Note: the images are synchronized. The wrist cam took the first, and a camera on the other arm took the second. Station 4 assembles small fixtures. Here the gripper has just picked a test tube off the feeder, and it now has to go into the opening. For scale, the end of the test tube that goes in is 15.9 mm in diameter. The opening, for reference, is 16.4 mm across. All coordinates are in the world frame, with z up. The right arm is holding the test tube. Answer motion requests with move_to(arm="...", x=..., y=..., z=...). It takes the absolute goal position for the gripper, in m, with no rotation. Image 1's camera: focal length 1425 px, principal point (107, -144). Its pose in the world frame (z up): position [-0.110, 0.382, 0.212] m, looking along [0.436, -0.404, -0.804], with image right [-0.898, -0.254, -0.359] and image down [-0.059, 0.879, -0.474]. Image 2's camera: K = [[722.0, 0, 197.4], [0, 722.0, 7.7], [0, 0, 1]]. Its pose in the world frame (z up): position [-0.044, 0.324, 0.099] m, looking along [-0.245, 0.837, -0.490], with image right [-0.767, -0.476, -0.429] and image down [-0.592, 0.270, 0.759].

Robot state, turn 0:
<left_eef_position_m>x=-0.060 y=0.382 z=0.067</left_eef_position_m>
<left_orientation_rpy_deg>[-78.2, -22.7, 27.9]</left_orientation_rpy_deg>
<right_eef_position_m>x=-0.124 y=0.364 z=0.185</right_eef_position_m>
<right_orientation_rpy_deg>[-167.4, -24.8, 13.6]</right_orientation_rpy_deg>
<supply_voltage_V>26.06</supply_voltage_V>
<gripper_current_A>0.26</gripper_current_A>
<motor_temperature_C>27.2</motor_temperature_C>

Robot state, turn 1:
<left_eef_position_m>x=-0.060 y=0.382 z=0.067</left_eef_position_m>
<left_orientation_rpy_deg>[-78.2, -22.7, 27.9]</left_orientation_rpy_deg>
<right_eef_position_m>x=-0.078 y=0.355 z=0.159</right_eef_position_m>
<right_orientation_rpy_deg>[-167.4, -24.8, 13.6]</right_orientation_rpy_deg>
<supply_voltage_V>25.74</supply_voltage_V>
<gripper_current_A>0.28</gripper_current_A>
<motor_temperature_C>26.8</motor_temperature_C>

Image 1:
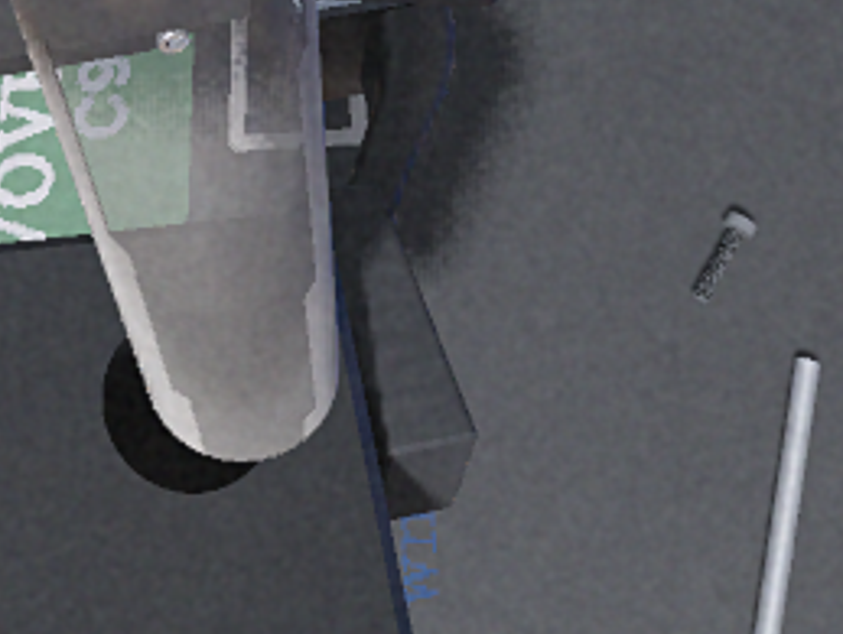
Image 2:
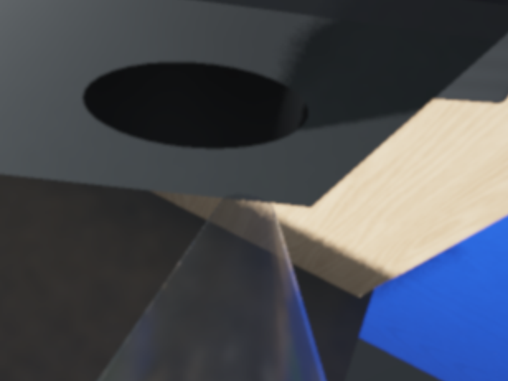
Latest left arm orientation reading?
[-78.2, -22.7, 27.9]
